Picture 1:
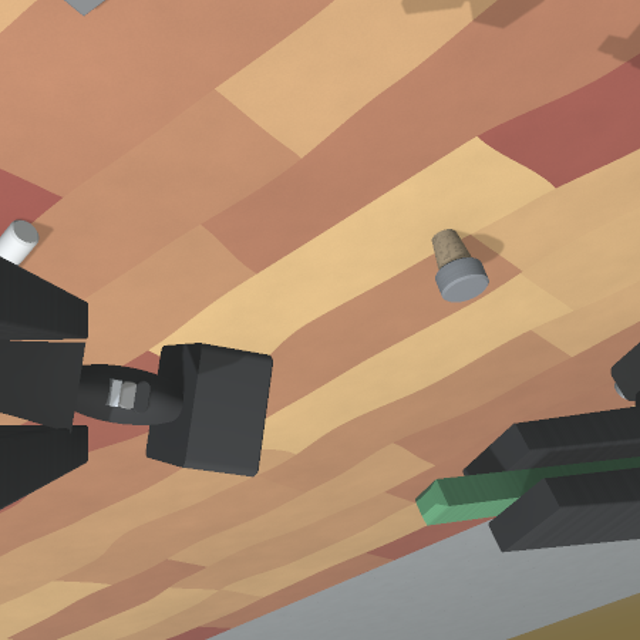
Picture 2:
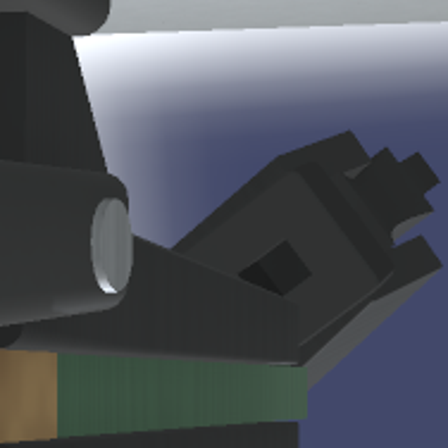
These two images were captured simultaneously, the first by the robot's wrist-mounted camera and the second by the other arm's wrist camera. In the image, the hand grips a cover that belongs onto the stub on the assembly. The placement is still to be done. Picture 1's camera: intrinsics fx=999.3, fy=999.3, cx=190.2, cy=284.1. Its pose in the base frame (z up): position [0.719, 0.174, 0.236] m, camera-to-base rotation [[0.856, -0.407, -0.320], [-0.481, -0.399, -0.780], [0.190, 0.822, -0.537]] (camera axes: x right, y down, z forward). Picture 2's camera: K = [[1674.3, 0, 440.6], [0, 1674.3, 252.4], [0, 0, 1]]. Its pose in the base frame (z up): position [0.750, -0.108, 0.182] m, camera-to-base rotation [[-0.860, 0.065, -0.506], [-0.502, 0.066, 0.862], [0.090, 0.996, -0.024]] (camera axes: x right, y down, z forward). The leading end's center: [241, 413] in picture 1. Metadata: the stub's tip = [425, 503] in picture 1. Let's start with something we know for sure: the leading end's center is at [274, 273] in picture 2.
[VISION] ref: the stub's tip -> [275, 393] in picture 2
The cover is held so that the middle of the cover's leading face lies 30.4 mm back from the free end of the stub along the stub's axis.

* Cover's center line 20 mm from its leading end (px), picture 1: [101, 391]
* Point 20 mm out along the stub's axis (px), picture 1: [313, 517]
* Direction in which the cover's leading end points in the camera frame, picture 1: [0.94, 0.18, 0.30]
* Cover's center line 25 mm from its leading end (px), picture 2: [324, 240]
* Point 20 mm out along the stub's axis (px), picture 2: [325, 392]
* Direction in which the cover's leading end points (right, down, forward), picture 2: [-0.15, 0.15, -0.98]
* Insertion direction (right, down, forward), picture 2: [-0.15, -0.08, -0.99]
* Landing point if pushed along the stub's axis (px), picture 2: [190, 250]
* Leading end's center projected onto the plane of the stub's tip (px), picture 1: [417, 401]
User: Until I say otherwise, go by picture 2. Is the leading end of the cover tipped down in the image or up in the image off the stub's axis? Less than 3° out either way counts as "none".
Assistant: Down
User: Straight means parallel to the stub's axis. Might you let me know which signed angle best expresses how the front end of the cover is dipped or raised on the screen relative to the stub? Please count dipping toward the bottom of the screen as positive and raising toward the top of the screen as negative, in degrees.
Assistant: +13°
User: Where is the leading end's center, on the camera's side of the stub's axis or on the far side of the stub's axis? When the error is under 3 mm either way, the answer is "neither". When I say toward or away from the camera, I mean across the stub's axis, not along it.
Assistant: Far side
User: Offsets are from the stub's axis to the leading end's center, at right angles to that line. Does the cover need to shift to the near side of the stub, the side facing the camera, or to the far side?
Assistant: near
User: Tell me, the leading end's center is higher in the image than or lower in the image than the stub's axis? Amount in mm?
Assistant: 11.4 mm higher
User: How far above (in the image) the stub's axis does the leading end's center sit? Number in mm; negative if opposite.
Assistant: 11.4
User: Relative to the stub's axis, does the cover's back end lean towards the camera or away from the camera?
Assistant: Away
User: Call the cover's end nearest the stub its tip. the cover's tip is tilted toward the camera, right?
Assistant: yes
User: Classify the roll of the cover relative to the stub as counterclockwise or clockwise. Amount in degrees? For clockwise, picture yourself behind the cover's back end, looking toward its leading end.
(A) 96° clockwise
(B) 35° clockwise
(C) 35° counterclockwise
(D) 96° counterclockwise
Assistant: B
